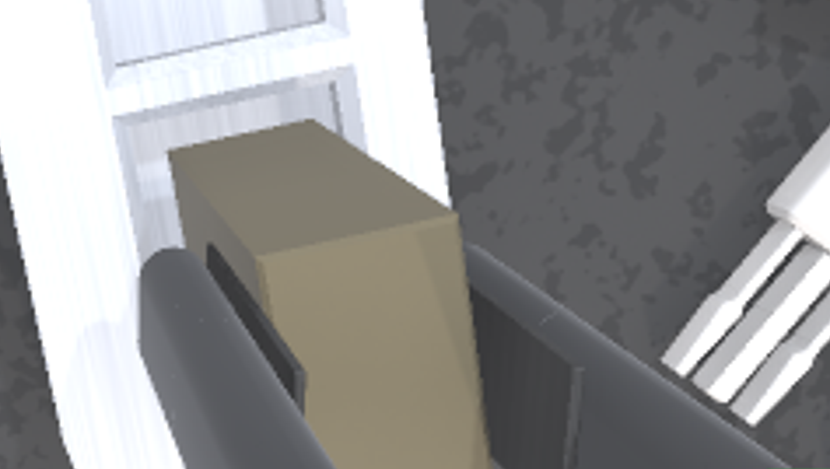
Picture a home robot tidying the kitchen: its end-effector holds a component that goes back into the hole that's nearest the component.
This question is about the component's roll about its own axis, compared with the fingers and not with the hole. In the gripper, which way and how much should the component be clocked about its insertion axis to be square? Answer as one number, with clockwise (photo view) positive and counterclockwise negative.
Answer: 11.7°
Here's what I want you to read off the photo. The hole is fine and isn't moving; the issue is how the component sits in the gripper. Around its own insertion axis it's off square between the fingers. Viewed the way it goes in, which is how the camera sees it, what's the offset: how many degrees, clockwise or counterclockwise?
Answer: 11.7 degrees counterclockwise
